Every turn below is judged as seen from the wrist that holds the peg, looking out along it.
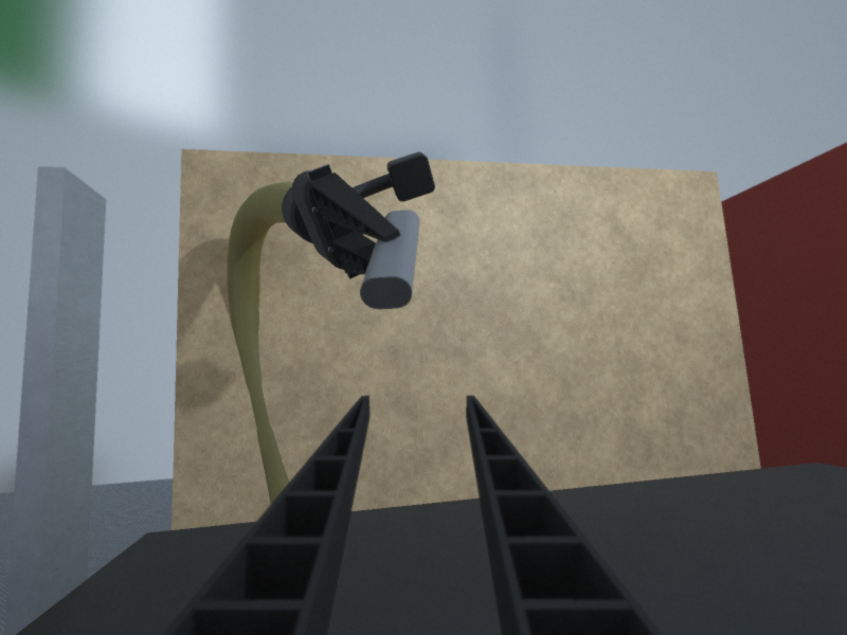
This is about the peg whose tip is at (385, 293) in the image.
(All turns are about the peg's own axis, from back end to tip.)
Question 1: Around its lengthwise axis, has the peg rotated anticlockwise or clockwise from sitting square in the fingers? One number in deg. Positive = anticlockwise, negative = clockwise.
12
